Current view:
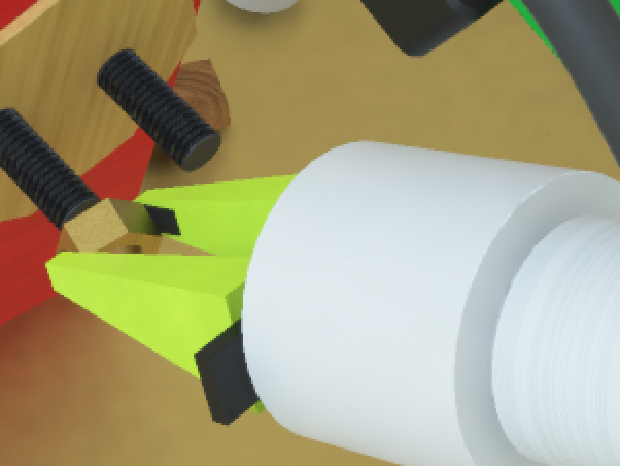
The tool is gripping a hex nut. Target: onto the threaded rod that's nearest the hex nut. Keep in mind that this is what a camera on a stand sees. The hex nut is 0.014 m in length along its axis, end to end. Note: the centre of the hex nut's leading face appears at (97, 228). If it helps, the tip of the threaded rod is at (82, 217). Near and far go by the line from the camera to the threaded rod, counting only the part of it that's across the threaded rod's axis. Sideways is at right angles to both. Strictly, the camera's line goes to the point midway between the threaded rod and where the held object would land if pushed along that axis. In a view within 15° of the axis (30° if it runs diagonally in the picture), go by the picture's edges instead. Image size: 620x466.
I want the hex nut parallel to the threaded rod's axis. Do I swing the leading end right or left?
Left
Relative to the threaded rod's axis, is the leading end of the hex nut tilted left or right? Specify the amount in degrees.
Right, 11°
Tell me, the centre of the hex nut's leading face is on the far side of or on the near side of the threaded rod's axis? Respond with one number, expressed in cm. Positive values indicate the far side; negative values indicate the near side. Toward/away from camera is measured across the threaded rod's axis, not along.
-0.5
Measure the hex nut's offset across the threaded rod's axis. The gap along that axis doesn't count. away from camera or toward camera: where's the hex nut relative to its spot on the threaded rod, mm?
toward camera, 5 mm
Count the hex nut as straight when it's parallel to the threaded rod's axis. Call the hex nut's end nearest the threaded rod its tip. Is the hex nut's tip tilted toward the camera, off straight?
No.
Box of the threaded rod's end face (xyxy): [63, 199, 101, 235]
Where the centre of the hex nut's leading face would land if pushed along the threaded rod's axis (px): (80, 210)
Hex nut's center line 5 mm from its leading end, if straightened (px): (108, 239)
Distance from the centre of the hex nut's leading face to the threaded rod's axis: 0.5 cm
